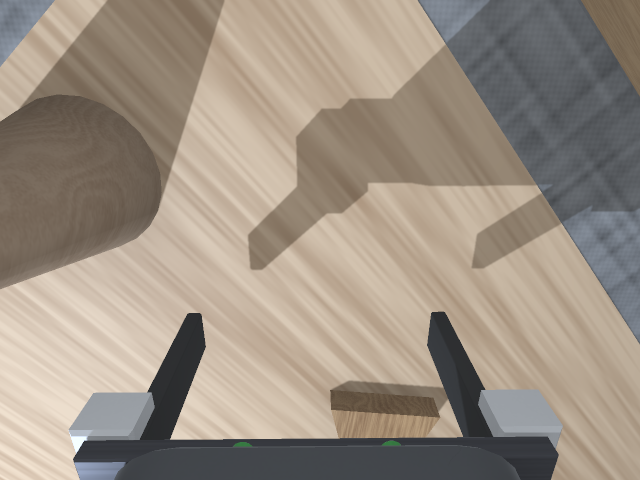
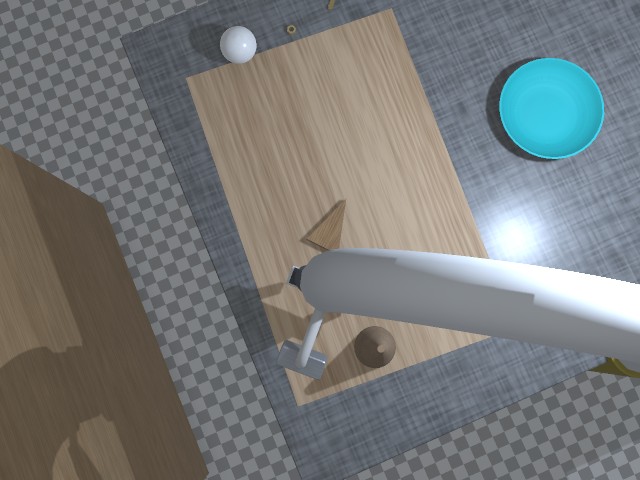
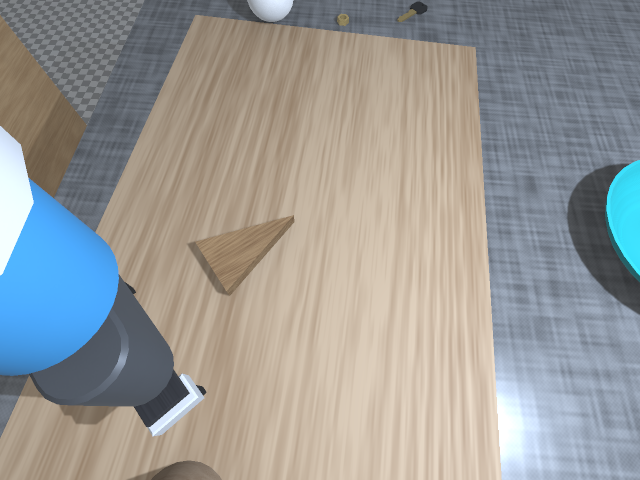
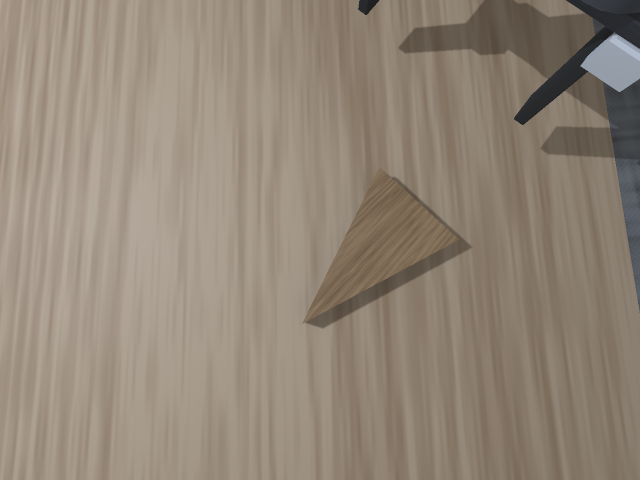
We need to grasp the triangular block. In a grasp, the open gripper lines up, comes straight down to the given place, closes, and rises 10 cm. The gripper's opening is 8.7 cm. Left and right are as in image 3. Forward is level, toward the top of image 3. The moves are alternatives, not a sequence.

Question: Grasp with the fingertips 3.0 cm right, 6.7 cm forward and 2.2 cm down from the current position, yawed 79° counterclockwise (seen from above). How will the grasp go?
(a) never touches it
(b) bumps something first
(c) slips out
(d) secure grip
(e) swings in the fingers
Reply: b

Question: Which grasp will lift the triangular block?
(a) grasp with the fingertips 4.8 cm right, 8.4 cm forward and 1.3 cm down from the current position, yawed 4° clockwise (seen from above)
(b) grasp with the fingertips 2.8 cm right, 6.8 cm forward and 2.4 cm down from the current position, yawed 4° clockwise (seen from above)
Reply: (b)

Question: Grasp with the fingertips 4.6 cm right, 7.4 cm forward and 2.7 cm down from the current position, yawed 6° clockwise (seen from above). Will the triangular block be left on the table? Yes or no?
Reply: No

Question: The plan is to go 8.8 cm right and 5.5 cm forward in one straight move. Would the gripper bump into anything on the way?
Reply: No.

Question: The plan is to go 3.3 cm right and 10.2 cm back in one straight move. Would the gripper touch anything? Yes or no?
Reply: Yes

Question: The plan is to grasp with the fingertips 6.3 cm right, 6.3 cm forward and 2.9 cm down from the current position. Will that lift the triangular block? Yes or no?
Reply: No
